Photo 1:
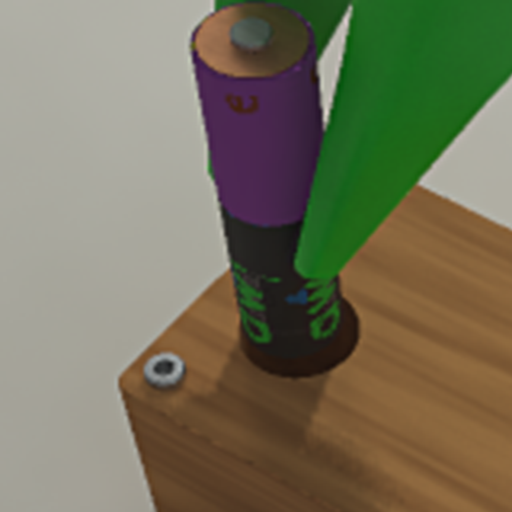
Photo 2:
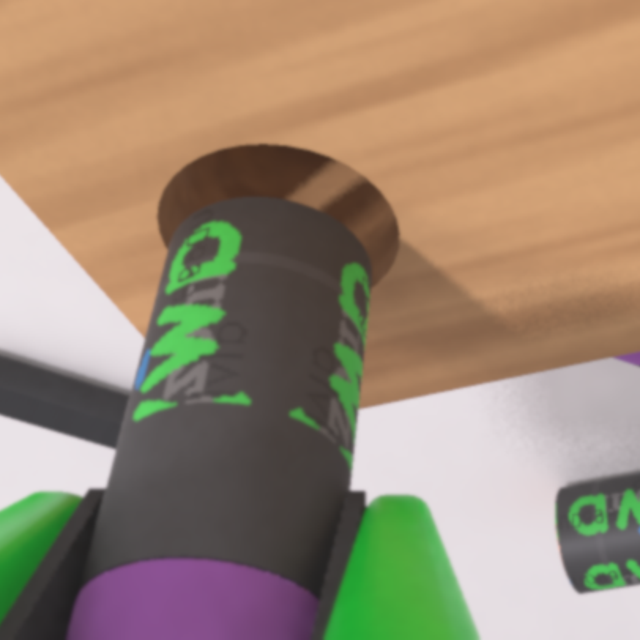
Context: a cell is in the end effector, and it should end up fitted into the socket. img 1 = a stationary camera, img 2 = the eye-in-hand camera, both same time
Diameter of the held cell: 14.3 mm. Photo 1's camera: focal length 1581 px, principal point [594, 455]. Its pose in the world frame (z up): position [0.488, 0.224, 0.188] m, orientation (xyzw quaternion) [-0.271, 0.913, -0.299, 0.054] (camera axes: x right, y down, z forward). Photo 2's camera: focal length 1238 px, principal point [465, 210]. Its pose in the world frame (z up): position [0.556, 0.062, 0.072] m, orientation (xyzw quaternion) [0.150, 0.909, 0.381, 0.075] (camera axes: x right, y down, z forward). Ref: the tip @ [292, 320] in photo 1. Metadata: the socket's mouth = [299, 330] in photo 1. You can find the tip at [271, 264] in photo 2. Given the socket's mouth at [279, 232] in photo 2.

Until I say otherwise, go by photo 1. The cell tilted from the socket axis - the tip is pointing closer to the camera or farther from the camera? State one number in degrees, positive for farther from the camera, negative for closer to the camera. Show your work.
If it were straight, the cell would be seen about 40° from end-on
It's seen about 41° from end-on
Its back end leans 41 - 40 = 1° farther from the camera, so its tip points closer to the camera
Final answer: -1

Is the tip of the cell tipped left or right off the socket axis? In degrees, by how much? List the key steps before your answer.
Tip at [292, 320]
50 mm back along its center line: [252, 39]
If it were straight, that would be at [252, 40]
The difference has a component of 0.4 px left
At about 8.83 px/mm, that's 0.4 / 8.83 = 0.0 mm
Its back end leans asin(0.0 / 50) = 0° that way
Final answer: 0°
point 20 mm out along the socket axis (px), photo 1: [286, 233]
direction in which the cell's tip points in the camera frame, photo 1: [-0.06, 0.58, 0.81]
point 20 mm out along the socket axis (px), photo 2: [236, 474]
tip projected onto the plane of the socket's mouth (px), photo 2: [276, 239]
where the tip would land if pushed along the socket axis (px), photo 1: [294, 331]

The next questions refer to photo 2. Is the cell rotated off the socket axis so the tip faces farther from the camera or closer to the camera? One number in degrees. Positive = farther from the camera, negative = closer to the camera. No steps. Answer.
0
